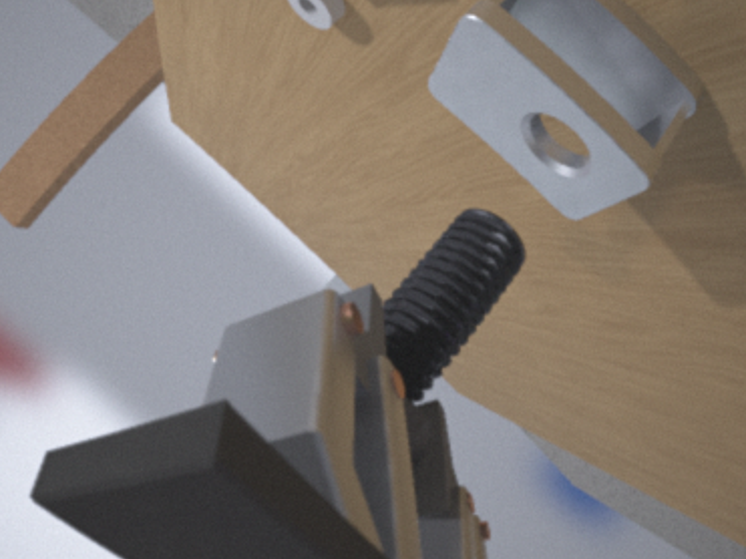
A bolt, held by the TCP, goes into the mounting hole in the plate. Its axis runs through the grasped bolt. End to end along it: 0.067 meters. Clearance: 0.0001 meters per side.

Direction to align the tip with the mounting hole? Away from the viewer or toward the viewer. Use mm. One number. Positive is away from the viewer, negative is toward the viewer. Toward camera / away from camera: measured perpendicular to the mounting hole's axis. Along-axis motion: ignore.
12
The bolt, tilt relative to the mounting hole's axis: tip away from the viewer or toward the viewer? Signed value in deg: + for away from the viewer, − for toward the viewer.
13
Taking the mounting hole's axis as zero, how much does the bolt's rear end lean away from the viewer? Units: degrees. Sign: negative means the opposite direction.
-13
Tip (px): [492, 238]
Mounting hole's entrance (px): [555, 146]
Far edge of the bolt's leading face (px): [479, 254]
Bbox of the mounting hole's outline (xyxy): [526, 118, 586, 173]
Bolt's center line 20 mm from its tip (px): [446, 297]
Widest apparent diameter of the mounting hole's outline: 73 px
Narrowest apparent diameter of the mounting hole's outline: 37 px
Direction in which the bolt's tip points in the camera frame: [0.66, -0.71, 0.27]
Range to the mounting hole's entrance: 16.5 cm
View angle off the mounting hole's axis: 58 deg
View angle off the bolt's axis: 56 deg
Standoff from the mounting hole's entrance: 39 mm
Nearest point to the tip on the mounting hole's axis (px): [475, 246]
